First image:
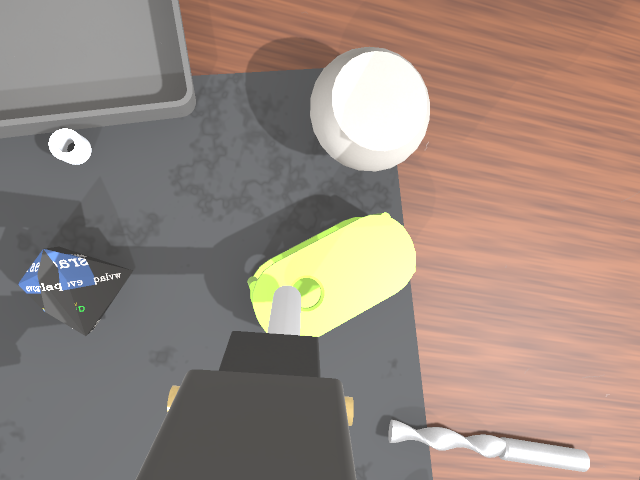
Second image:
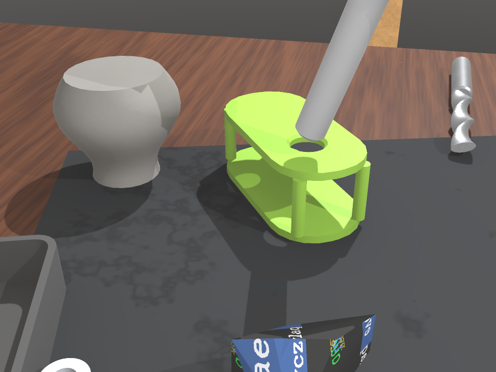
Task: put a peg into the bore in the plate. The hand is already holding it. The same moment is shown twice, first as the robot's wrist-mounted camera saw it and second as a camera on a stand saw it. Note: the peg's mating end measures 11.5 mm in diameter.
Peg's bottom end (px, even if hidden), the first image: (287, 296)
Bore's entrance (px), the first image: (306, 293)
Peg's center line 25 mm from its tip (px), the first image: (284, 326)
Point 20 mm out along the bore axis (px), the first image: (314, 299)
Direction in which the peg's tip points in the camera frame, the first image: [-0.02, -0.31, 0.95]
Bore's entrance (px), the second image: (307, 142)
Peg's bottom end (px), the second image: (309, 133)
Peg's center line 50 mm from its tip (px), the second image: (365, 7)
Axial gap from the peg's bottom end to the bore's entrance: 8.6 mm
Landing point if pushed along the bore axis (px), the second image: (308, 154)
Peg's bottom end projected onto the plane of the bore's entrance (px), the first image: (284, 294)
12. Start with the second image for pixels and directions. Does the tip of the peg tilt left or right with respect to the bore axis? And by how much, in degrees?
Left, 18 degrees
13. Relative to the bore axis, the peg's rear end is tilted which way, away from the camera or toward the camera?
Toward
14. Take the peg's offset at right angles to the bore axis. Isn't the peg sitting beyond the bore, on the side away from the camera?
No
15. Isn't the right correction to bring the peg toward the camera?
No
